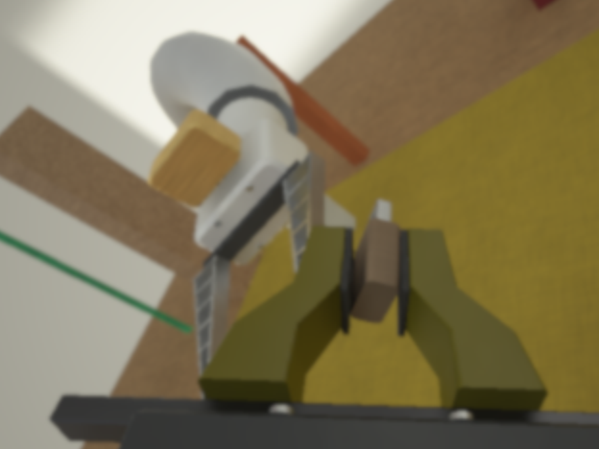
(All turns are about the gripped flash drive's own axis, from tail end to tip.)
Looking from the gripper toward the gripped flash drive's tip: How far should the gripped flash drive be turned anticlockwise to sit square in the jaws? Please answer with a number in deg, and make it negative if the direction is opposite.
+17

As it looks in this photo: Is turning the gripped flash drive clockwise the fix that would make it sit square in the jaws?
no
